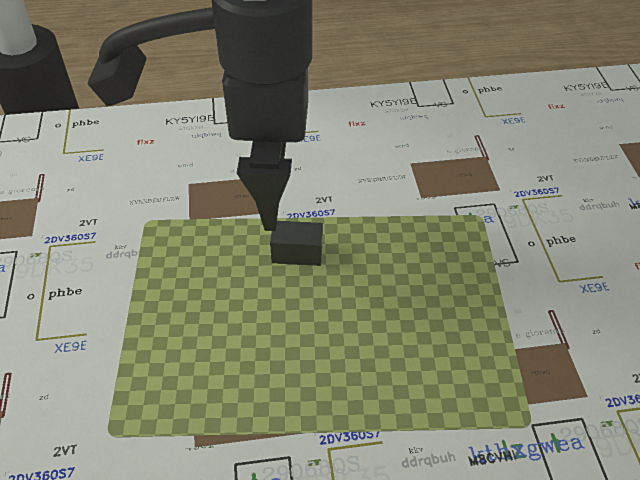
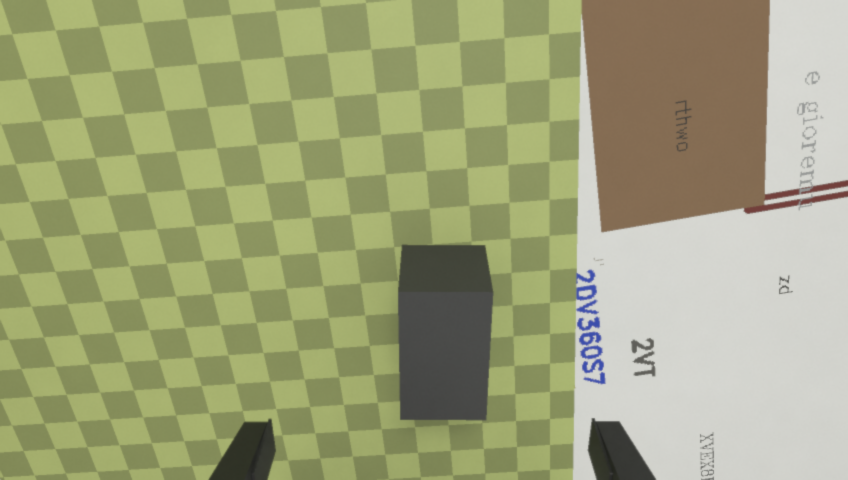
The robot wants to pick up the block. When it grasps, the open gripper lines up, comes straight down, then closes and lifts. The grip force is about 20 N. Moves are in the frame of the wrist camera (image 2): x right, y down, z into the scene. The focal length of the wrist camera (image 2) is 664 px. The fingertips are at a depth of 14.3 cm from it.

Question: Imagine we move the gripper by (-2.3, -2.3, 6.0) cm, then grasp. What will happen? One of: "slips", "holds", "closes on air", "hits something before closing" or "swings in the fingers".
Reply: hits something before closing

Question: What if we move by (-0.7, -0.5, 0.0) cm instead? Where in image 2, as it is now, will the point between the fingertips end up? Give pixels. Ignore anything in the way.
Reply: (397, 410)

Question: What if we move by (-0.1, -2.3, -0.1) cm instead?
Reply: (427, 330)
